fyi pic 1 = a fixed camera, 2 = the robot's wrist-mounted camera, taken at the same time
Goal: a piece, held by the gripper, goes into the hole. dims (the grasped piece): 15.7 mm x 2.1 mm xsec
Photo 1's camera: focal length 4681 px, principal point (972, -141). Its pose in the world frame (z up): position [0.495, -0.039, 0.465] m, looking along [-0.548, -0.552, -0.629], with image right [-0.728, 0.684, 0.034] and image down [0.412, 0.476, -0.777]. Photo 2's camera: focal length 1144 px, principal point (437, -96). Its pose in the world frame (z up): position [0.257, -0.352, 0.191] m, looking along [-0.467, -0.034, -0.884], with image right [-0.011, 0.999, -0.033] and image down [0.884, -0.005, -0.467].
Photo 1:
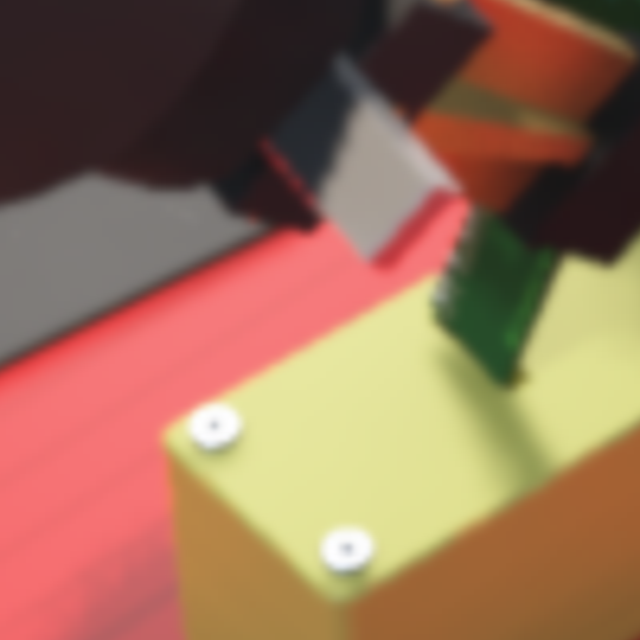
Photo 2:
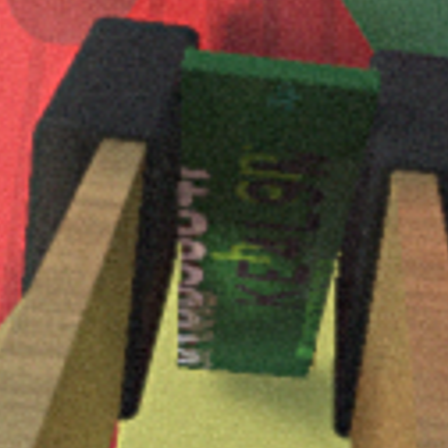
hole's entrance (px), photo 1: (480, 348)
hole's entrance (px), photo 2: (247, 351)
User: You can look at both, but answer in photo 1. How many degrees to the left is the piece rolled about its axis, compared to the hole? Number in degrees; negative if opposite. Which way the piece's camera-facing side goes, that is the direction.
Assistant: 1.1
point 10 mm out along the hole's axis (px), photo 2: (231, 340)
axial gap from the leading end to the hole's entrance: 2 mm
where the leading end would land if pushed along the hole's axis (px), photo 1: (469, 355)
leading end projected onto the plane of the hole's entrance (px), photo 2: (246, 367)
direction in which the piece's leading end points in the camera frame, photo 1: [-0.35, 0.74, 0.58]
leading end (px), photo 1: (468, 345)
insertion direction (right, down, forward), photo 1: [-0.03, 0.78, 0.63]
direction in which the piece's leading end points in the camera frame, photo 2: [-0.17, 0.66, 0.73]
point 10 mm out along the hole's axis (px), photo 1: (477, 292)
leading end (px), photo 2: (243, 365)
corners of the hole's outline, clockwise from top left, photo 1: (429, 318), (449, 306), (532, 378), (511, 391)
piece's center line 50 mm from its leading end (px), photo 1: (586, 63)
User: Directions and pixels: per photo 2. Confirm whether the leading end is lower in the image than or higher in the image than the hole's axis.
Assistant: lower
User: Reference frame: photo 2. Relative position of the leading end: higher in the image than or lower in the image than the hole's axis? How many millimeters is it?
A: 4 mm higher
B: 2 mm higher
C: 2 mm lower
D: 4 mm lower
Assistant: C
